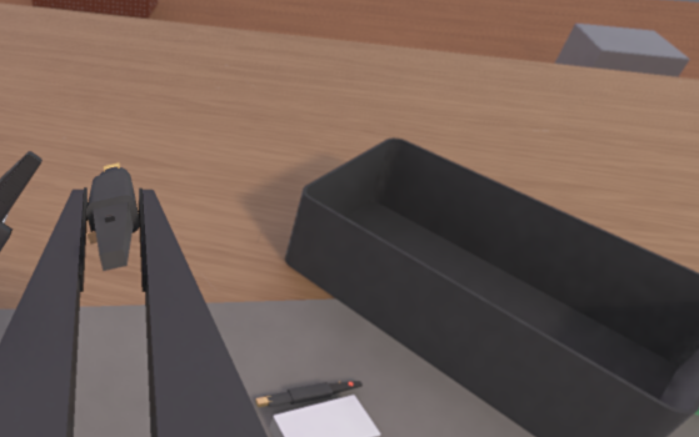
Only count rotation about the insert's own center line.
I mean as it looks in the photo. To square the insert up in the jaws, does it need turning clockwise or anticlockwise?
Clockwise
